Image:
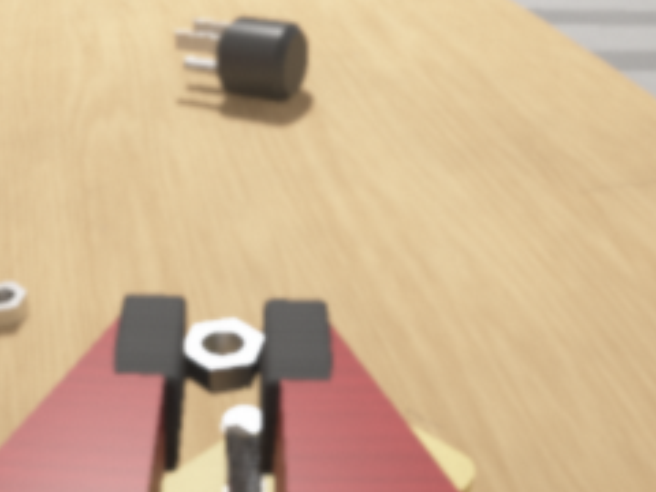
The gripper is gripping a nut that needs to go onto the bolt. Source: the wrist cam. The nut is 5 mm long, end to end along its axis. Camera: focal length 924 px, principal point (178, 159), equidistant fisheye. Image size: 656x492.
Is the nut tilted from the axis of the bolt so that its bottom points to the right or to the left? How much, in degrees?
1° left

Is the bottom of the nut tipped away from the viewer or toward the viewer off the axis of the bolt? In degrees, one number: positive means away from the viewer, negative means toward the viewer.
-1

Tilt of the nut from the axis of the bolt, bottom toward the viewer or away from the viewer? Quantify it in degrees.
1° toward

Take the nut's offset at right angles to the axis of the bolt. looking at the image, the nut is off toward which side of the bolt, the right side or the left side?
the left side

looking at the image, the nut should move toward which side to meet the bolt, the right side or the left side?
the right side

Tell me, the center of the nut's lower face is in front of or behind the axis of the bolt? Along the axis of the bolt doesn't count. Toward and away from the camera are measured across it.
behind

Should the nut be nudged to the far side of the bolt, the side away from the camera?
No
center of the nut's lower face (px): (223, 372)
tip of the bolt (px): (243, 420)
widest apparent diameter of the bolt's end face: 41 px
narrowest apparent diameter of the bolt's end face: 27 px
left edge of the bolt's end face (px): (223, 420)
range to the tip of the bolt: 13.3 cm
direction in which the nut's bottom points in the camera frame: [0.04, 0.90, 0.43]

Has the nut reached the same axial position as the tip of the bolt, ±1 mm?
no
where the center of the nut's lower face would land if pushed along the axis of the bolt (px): (225, 415)
